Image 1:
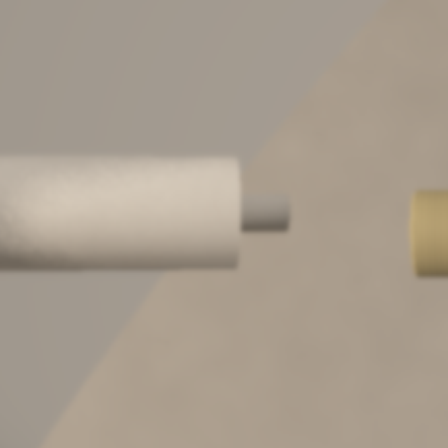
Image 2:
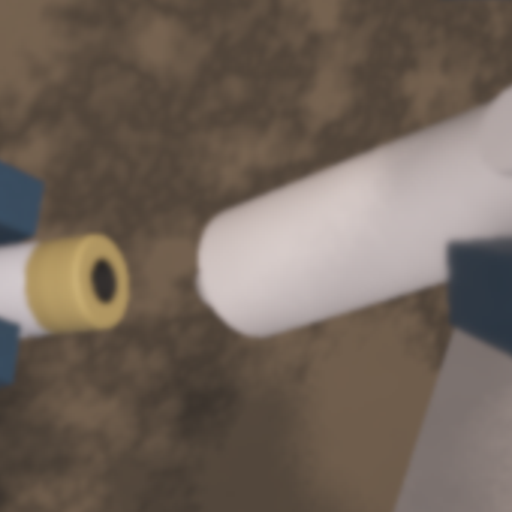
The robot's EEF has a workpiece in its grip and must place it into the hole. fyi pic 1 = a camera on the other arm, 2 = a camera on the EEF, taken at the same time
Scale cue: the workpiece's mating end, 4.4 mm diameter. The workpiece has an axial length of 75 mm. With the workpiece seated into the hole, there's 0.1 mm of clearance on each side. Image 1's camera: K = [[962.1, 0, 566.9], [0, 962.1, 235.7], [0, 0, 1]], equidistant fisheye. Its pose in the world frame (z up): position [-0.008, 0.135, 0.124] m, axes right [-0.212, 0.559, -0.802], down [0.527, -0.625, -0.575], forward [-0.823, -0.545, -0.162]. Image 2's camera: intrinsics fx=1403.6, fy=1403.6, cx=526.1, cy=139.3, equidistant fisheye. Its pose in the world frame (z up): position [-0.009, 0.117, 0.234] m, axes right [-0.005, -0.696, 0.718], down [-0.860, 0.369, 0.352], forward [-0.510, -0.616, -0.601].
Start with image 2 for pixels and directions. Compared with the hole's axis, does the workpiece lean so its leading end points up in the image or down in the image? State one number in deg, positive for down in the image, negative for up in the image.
9
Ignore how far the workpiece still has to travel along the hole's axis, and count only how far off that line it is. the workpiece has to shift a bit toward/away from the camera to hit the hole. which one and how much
away, 2.4 mm
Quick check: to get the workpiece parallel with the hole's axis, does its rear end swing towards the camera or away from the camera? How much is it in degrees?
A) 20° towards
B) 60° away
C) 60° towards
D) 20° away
D
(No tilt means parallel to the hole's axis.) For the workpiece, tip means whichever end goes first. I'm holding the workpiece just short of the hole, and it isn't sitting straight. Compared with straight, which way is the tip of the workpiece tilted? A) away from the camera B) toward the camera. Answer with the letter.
A
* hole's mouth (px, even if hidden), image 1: (414, 234)
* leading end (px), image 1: (287, 213)
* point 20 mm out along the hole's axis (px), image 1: (248, 236)
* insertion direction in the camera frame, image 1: [1.00, -0.01, 0.06]
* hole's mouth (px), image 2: (104, 281)
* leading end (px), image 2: (213, 285)
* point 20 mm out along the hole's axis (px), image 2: (266, 261)
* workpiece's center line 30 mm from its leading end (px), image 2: (426, 208)
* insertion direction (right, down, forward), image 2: [-0.95, 0.14, 0.29]
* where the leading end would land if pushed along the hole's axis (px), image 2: (93, 299)
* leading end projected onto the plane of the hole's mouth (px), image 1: (412, 211)
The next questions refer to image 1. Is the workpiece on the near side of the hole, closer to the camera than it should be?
Yes
